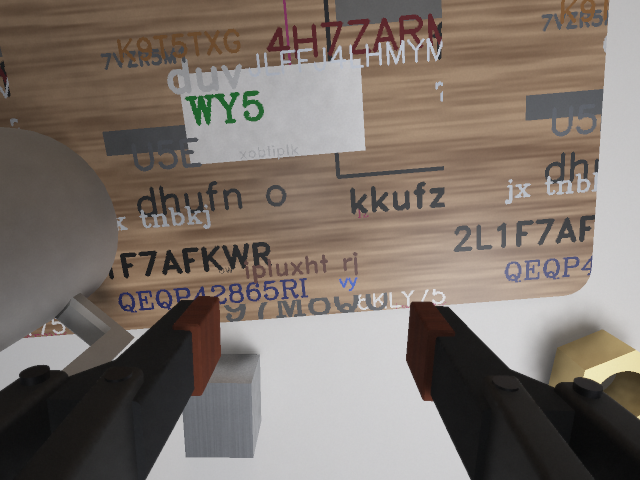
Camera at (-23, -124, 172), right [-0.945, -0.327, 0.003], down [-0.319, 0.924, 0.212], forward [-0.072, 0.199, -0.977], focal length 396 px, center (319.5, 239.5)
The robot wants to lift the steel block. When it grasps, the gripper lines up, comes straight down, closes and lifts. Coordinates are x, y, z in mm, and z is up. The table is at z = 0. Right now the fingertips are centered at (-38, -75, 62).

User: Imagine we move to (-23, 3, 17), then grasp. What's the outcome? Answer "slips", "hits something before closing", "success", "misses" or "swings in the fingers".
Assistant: success

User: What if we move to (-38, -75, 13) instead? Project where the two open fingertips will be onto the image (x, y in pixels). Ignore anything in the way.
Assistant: (249, 277) and (382, 280)

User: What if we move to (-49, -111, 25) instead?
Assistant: (298, 209) and (447, 213)

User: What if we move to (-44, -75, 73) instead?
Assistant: (231, 350) and (435, 355)

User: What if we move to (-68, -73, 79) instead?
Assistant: (314, 395) and (525, 400)
